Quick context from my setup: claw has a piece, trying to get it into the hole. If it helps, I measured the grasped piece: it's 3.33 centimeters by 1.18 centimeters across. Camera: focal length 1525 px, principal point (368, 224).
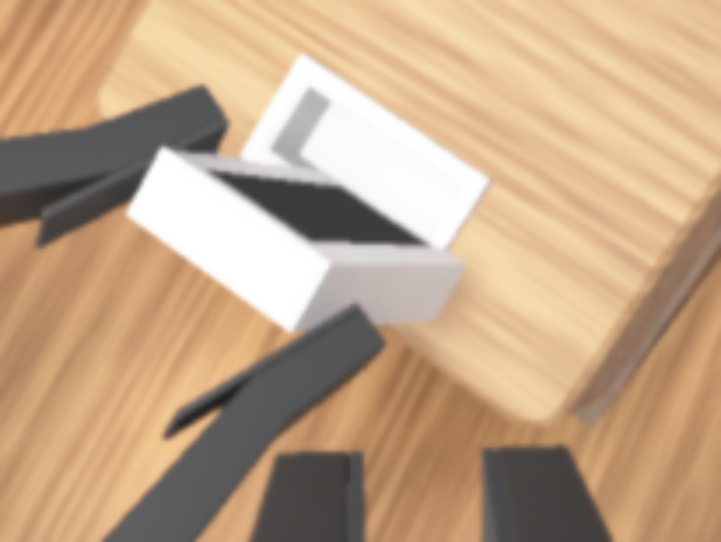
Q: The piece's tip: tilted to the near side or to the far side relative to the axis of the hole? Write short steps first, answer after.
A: If it were straight, the piece would be seen about 19° from end-on
It's seen about 23° from end-on
Its rear end leans 23 - 19 = 4° to the far side, so its tip points to the near side
=> Near side

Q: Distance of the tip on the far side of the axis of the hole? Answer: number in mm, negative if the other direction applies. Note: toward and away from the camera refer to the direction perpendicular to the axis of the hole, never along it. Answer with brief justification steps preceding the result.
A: Tip at (381, 244), hole at (359, 167)
Gap along the axis ≈ 8.1 mm
Pushed straight in, it lands at (395, 244)
Its miss has a component of 40.2 px to the near side
Scale that way ≈ 4.95 px/mm
Offset = 40.2 / 4.95 = 8.1 mm
=> -8.1

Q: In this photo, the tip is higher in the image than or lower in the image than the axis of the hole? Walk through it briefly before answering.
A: Tip at (381, 244), hole at (359, 167)
Gap along the axis ≈ 8.1 mm
Pushed straight in, it lands at (395, 244)
Its miss has a component of 74.0 px toward the bottom of the picture
Scale that way ≈ 5.23 px/mm
Offset = 74.0 / 5.23 = 14.1 mm
=> Lower

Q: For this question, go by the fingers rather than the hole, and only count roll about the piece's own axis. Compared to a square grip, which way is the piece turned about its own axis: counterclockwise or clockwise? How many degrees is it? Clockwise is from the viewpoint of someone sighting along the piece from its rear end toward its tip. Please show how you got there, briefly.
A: Across its tip, its midline runs from (369, 265) to (393, 222)
Square in the fingers, that would run from (362, 259) to (400, 229)
So it's rolled about 22° counterclockwise
=> 22° counterclockwise
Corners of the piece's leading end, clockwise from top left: (329, 179), (460, 267), (434, 310), (305, 222)
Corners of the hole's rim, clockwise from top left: (306, 83), (457, 186), (414, 254), (265, 149)
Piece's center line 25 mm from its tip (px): (323, 241)
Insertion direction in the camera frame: [0.33, 0.01, 0.94]
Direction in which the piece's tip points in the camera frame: [0.40, 0.03, 0.91]
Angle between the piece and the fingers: 44°
